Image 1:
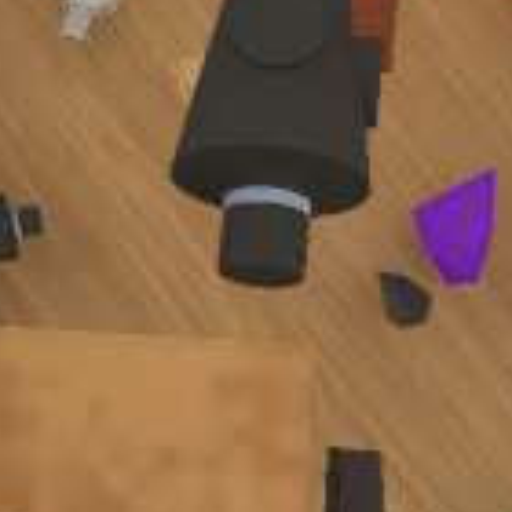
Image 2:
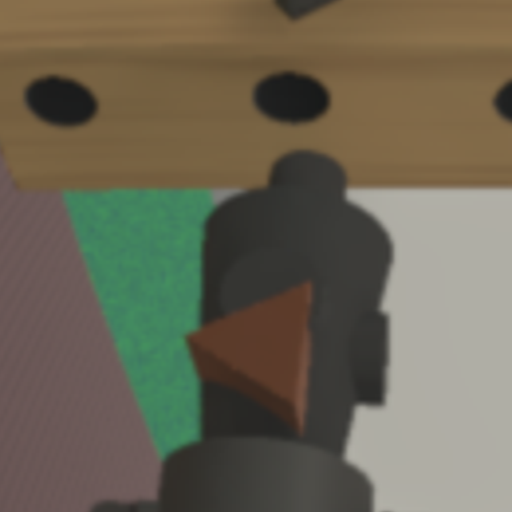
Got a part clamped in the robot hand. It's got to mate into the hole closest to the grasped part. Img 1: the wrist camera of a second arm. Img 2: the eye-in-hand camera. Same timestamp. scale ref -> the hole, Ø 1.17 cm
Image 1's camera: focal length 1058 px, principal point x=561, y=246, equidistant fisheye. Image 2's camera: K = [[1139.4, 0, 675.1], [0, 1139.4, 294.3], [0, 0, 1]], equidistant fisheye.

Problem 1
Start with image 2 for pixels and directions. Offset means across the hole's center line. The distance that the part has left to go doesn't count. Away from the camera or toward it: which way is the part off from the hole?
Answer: toward
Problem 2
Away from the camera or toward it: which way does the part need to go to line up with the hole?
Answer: away
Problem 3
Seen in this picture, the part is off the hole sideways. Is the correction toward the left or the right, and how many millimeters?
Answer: Toward the left, 3.7 mm
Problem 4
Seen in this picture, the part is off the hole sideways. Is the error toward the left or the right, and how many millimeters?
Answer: Toward the right, 3.7 mm
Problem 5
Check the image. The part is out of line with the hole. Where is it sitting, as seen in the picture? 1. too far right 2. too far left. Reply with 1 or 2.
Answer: 1
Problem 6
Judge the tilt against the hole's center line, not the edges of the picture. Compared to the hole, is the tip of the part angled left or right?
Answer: Right.
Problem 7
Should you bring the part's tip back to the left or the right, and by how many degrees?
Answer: The left, 4°
